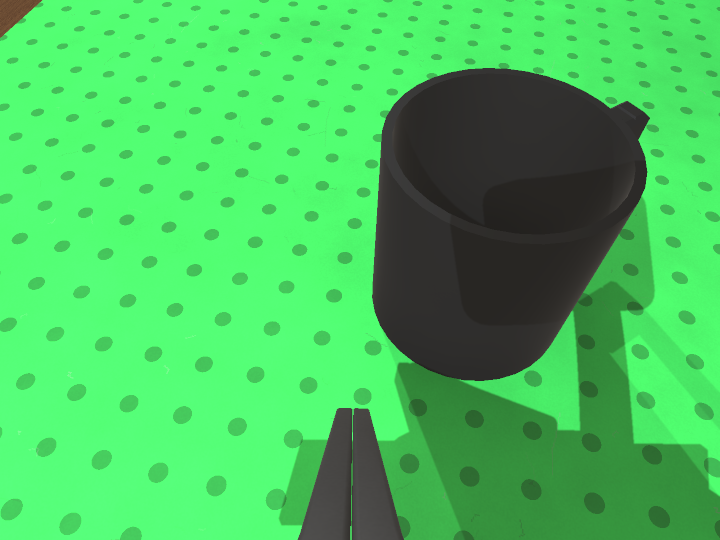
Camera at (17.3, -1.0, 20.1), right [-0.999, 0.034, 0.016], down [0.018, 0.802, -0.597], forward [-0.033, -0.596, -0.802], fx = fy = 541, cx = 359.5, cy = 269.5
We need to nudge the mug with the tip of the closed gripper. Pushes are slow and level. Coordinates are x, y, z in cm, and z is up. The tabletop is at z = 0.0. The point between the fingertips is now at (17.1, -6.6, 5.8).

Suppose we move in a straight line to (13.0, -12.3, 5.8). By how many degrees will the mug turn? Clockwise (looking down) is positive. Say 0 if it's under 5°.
0

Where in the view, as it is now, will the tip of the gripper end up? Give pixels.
(469, 252)

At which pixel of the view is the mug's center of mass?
(492, 237)

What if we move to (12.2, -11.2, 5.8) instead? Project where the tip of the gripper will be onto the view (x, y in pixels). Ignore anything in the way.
(499, 277)

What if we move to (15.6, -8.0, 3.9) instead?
(398, 394)

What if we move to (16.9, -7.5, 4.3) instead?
(357, 408)

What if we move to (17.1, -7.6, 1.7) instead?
(351, 432)
